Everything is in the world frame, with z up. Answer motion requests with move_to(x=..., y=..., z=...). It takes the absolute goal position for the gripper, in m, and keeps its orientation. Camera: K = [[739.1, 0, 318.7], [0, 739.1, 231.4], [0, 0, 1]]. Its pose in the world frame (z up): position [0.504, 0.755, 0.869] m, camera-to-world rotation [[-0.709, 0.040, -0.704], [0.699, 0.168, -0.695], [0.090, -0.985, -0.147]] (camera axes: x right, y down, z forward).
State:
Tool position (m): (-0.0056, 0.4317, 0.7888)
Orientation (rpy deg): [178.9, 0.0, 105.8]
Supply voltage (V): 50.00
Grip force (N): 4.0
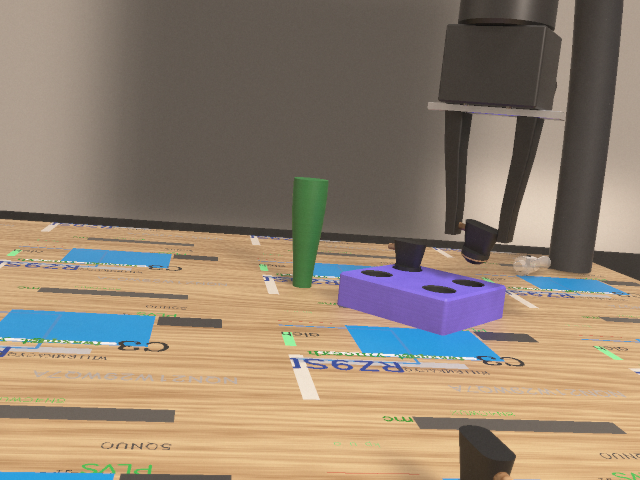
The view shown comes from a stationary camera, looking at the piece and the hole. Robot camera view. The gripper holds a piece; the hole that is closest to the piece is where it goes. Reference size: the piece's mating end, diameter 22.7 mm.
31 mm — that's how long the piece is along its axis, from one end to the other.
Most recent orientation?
[178.9, 0.0, 105.8]
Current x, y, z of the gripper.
(-0.0056, 0.4317, 0.7888)
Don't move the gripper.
move_to(x=-0.0056, y=0.4317, z=0.7888)
